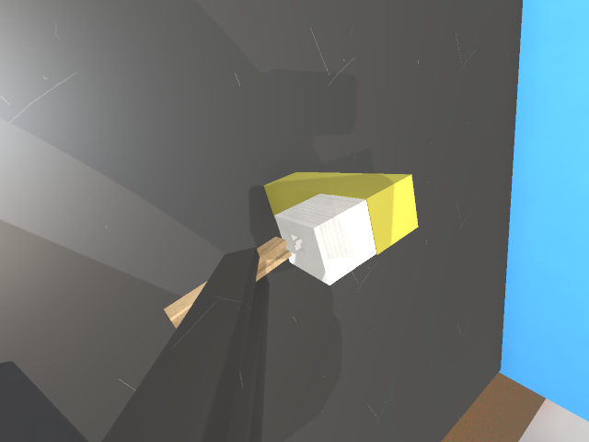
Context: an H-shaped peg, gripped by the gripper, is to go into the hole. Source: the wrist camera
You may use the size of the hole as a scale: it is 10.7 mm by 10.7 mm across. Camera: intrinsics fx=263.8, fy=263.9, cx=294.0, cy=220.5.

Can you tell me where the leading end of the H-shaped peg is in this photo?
(283, 245)

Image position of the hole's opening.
(298, 244)

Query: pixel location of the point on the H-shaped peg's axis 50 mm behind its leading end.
(199, 303)

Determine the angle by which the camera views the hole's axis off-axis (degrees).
67°

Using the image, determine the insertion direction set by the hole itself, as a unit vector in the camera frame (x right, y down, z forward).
[0.81, -0.41, 0.42]

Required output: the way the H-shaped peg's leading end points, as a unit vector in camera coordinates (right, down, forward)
[0.72, -0.46, 0.51]

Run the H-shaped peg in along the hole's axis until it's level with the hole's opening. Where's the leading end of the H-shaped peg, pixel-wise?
(297, 238)

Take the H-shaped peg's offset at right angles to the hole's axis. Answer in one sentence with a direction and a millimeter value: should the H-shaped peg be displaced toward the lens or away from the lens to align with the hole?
It should be displaced 3.1 mm away from the lens.

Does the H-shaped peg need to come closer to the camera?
No.

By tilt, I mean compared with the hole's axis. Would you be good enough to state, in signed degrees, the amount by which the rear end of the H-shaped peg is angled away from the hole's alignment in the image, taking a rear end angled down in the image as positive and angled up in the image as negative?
+5°

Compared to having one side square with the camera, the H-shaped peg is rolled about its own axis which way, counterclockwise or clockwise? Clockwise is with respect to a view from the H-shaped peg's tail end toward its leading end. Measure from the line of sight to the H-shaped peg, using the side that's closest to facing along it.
Clockwise

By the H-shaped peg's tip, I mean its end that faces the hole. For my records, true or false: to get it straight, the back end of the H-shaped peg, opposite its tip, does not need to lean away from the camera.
False

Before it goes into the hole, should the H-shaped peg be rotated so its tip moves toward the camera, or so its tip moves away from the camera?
It should be rotated so its tip moves toward the camera.
